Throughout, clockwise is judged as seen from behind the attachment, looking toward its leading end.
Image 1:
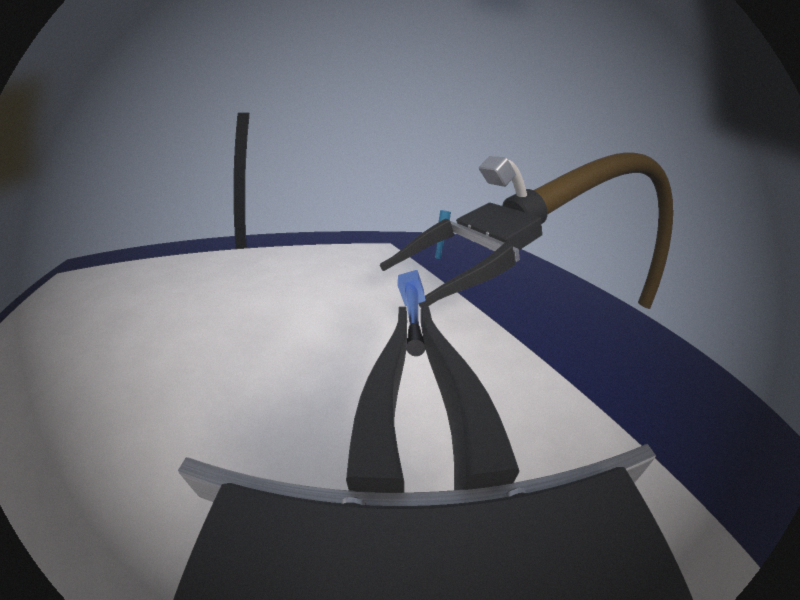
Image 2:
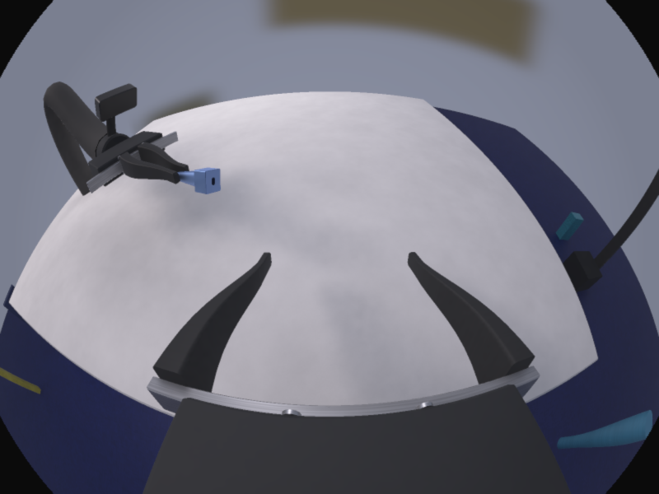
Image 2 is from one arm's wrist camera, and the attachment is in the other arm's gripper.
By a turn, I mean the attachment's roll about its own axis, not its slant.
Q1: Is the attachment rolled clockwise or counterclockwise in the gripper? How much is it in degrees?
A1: counterclockwise, 18°
